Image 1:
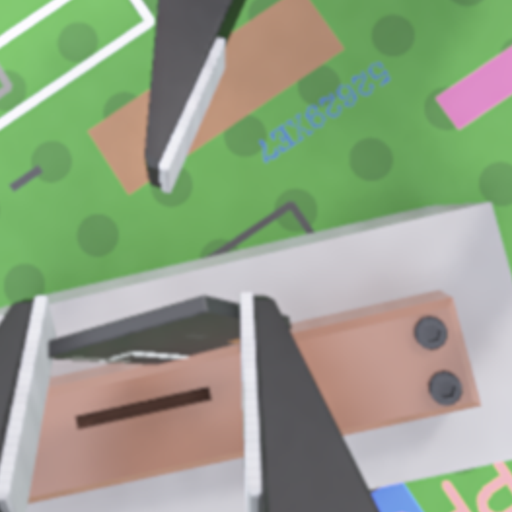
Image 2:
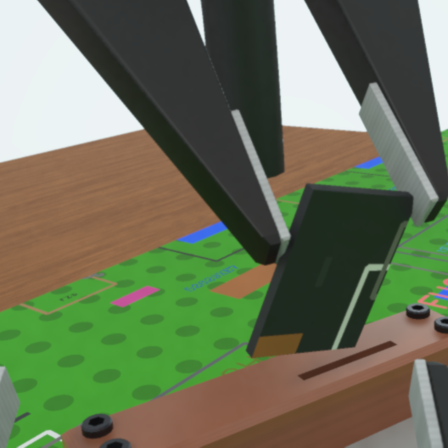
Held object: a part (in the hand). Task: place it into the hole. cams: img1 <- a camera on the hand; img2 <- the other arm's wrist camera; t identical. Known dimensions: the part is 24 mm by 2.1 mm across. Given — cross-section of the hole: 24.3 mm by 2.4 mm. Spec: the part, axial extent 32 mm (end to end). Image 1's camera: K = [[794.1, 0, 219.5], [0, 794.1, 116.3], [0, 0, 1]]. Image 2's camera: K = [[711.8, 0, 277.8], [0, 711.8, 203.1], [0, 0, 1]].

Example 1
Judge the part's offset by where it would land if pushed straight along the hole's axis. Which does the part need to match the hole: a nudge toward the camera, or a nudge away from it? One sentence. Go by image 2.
It needs a nudge away from the camera.
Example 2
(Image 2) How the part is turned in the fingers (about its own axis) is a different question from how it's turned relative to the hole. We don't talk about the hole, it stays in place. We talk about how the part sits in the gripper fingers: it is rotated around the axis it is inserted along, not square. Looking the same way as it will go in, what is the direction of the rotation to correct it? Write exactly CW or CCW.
CW
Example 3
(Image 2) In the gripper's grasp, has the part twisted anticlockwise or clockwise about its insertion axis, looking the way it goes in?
Anticlockwise
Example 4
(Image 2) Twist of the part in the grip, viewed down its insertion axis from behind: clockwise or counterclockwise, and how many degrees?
Counterclockwise 11.3°
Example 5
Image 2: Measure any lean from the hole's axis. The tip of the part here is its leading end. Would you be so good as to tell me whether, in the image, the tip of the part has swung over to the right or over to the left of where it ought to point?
It has swung 21.5° over to the left.
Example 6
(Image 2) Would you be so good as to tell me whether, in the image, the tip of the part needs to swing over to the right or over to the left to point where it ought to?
It needs to swing 21.5° over to the right.
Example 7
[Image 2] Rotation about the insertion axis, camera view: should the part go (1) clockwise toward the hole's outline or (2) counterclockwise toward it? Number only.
1
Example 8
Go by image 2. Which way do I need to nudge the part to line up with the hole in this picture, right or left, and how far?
Right, 9 mm
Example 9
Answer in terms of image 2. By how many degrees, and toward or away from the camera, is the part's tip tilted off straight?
3.5 degrees, away from the camera.
